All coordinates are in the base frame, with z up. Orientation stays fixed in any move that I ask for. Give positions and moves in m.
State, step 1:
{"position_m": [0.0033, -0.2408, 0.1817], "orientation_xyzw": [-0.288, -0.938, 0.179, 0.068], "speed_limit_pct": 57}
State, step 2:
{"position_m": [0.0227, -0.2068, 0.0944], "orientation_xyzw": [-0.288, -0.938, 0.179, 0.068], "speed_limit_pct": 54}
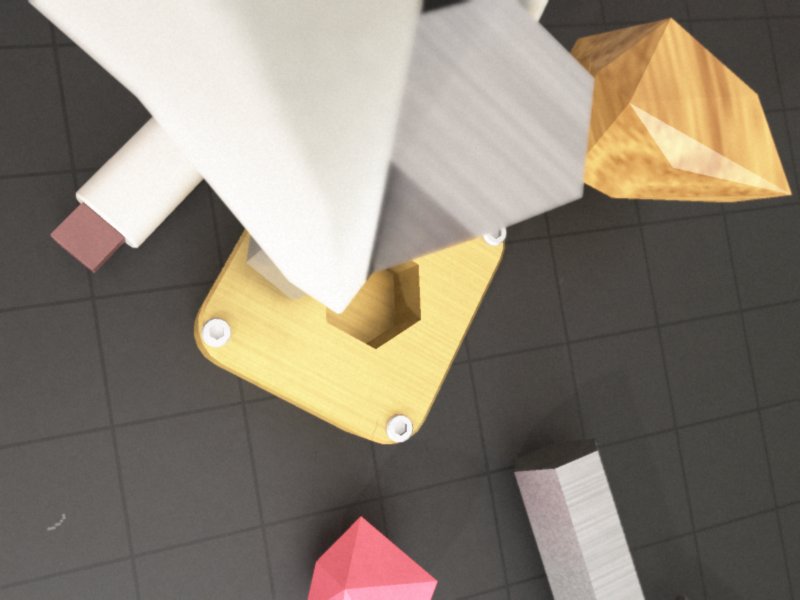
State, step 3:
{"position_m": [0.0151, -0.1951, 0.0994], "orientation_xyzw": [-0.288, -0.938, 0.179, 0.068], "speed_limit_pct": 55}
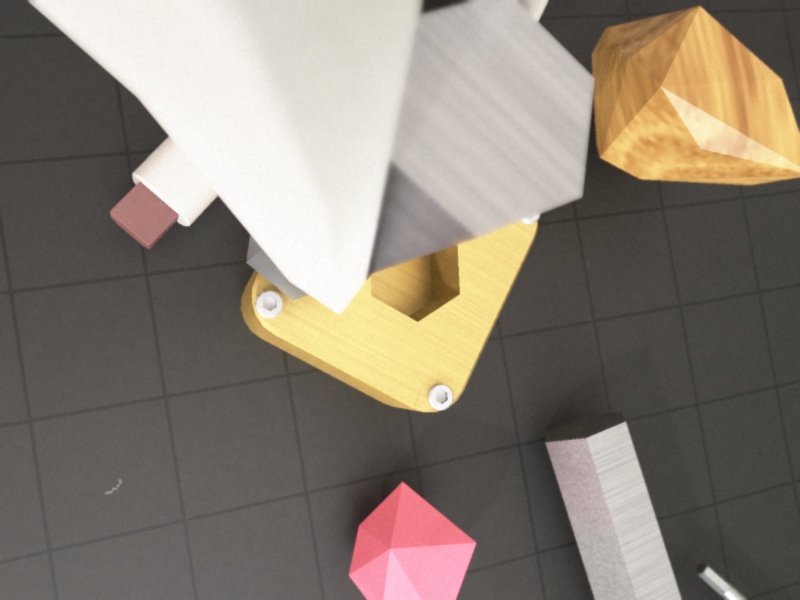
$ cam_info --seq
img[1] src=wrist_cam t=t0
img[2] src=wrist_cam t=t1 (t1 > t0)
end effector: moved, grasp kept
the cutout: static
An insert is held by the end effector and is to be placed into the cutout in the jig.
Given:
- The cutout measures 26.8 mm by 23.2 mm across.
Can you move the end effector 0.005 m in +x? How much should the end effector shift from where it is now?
[0.0050, 0.0000, 0.0000]

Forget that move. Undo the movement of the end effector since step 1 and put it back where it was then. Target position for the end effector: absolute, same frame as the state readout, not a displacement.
[0.0033, -0.2408, 0.1817]
